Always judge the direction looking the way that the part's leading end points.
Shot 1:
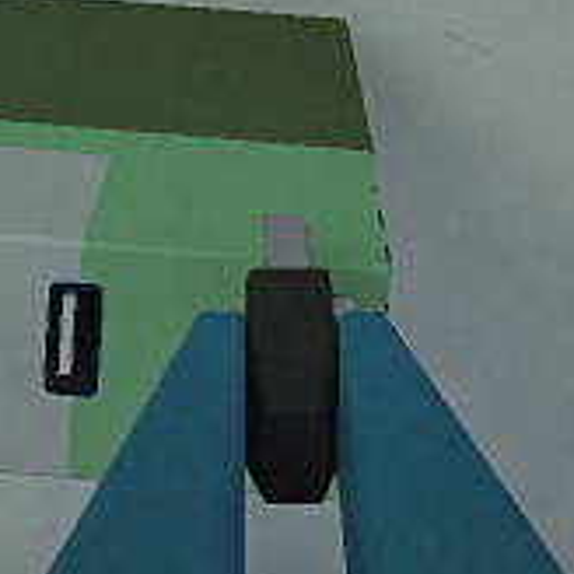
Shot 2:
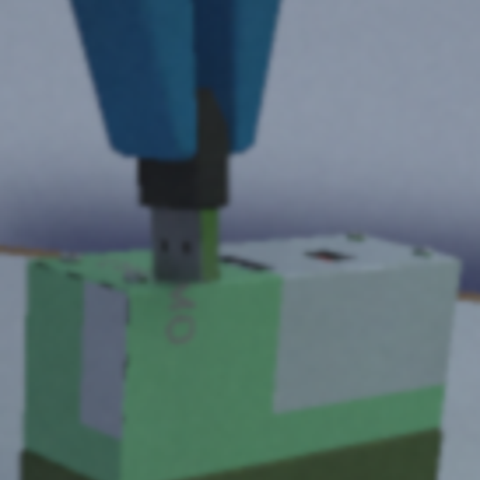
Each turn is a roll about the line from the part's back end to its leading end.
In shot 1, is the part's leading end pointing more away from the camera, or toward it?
Away

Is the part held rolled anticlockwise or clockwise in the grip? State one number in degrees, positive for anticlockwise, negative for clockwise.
0
